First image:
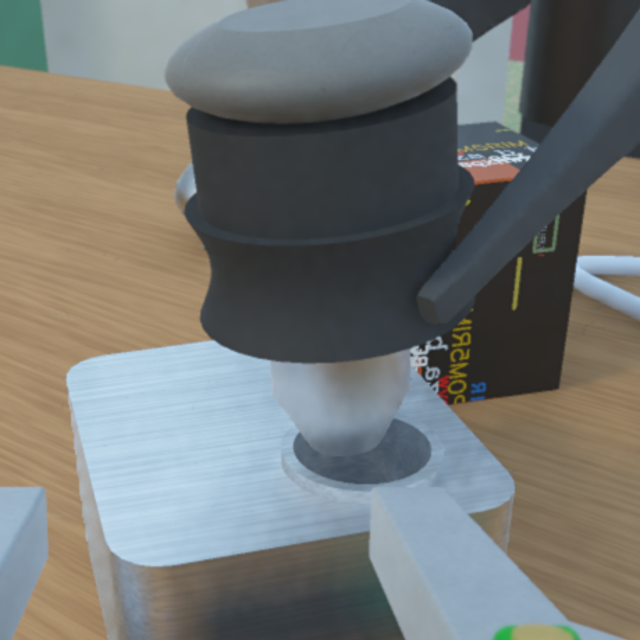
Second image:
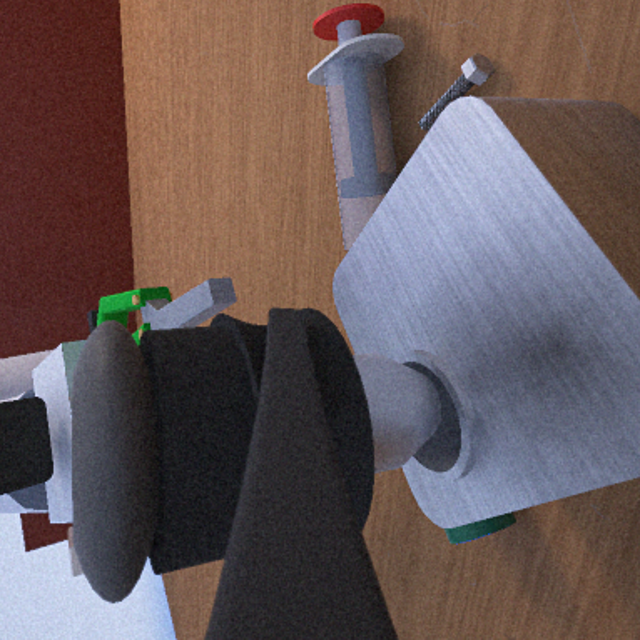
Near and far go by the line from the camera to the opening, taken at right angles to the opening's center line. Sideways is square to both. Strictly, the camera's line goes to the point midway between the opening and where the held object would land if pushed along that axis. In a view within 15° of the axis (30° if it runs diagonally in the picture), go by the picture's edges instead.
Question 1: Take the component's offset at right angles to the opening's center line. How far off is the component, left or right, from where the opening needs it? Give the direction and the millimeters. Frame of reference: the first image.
3.1 mm left

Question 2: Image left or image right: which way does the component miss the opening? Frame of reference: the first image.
Image left

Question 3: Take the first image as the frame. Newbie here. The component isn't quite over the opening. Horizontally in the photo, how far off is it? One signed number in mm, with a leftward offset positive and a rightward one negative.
+3.1 mm

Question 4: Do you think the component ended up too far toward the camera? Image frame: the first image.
No

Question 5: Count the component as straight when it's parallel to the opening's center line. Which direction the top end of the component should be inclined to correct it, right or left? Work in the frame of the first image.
It should be inclined to the right.

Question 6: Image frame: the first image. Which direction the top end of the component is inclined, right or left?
It is inclined to the left.

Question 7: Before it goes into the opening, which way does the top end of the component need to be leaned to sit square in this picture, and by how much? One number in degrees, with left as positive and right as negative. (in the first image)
-5°
